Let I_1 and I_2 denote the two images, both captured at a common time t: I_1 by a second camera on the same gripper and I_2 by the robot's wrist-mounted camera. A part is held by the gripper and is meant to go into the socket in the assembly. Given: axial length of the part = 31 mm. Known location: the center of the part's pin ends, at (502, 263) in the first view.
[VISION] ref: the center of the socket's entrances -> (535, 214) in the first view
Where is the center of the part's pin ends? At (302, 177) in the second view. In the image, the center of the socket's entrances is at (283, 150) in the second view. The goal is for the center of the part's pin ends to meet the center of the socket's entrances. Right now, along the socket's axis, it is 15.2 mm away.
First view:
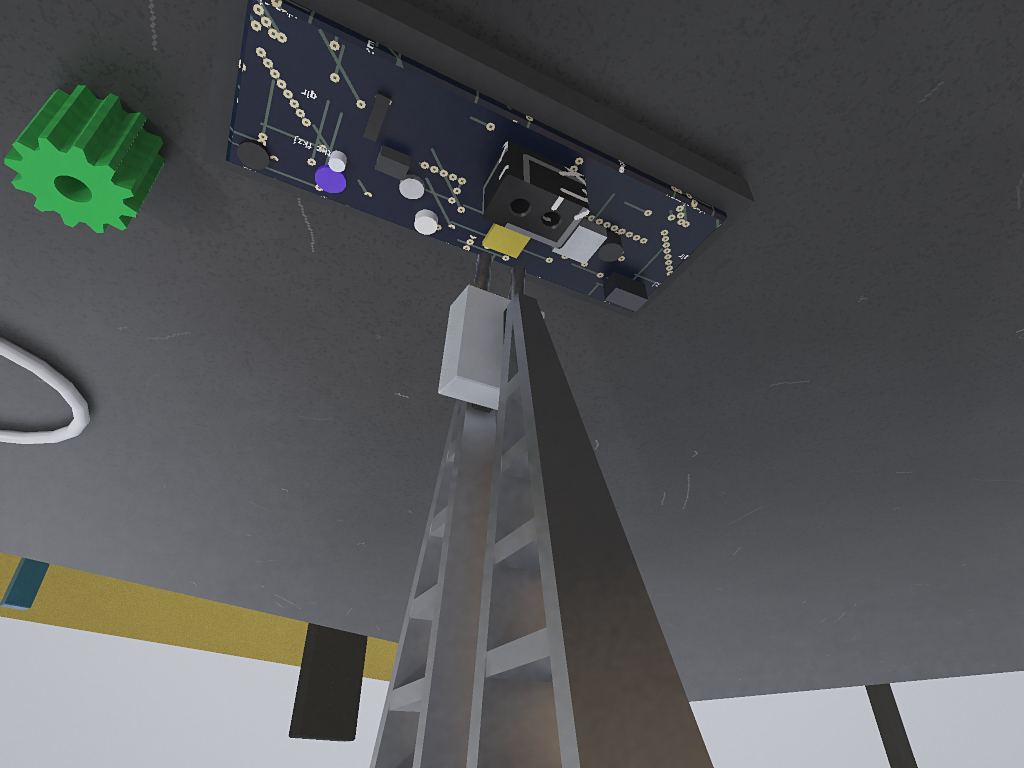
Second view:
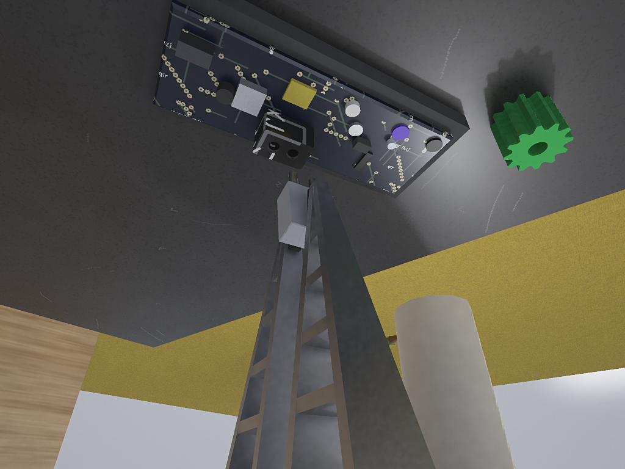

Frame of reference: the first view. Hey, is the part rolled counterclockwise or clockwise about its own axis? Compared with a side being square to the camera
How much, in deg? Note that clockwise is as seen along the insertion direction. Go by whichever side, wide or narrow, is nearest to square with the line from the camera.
Clockwise, 23.6°

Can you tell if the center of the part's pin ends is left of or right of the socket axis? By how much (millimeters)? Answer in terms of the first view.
Left, 8 mm

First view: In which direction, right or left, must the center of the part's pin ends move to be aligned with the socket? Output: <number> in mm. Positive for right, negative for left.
8

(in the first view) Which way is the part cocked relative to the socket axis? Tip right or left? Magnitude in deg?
Right, 5.2°

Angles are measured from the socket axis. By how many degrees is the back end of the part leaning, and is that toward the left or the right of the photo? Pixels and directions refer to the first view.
5.2°, toward the left.

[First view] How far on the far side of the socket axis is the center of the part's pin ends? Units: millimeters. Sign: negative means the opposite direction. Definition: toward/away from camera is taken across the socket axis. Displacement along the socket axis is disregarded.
0

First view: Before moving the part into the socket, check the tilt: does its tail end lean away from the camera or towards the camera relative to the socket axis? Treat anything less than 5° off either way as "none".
Away

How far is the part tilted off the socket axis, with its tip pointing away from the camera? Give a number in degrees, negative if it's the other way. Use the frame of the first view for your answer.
-9.0
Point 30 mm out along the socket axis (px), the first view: (540, 314)
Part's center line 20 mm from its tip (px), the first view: (493, 346)
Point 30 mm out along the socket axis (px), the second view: (280, 210)
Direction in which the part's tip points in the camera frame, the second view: [-0.09, -0.72, 0.69]
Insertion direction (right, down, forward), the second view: [-0.01, -0.82, 0.57]
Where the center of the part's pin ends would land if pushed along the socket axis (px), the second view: (302, 149)
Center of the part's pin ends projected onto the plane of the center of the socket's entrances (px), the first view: (502, 216)

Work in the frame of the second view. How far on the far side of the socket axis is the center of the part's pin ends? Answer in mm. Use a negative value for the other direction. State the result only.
-1

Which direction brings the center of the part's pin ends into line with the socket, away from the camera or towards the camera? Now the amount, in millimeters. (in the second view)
Away, 1 mm
